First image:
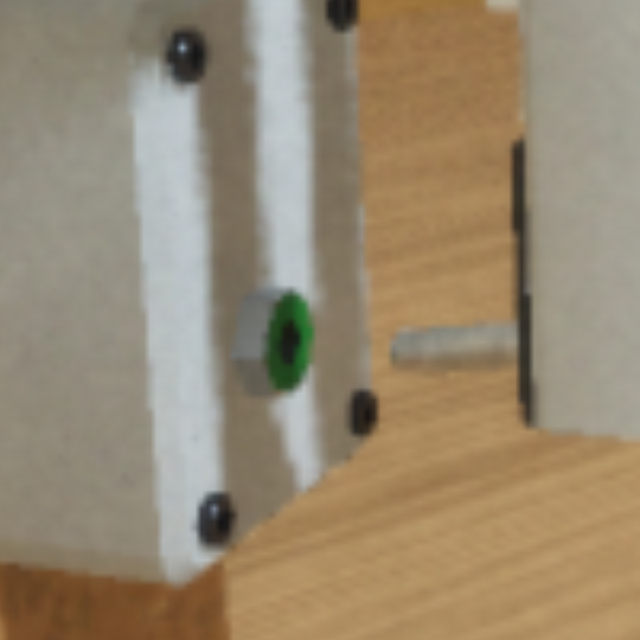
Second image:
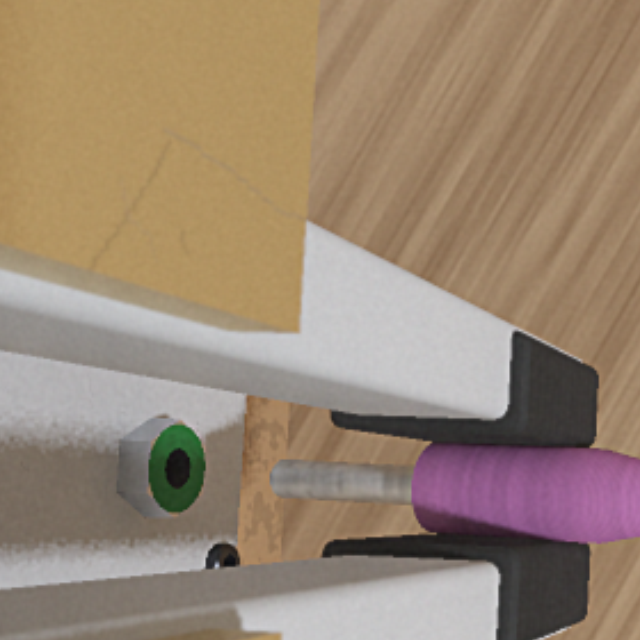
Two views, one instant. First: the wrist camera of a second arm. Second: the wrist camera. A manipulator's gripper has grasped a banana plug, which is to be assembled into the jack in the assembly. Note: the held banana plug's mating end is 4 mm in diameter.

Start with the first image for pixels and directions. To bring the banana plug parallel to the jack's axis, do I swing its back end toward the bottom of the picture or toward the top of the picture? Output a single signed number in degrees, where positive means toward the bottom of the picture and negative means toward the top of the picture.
8

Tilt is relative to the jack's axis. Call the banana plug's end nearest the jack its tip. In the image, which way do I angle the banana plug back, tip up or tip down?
Tip up

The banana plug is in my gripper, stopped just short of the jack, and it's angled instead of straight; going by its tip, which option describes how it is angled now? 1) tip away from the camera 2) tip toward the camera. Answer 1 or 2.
1

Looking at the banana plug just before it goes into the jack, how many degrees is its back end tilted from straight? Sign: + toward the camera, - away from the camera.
+3°
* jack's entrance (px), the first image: (289, 342)
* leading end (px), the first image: (397, 353)
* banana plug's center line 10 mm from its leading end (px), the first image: (501, 346)
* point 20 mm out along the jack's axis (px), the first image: (495, 359)
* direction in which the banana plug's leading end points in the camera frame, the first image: [-0.90, 0.12, 0.42]
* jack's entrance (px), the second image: (177, 468)
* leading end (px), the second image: (278, 478)
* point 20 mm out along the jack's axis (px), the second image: (363, 476)
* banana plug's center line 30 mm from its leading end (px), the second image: (548, 493)
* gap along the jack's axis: 11 mm
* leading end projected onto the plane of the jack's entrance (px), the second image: (177, 474)
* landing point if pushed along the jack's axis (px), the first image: (286, 344)

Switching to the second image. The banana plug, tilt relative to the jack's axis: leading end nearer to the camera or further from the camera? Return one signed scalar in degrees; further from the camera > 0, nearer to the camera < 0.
8
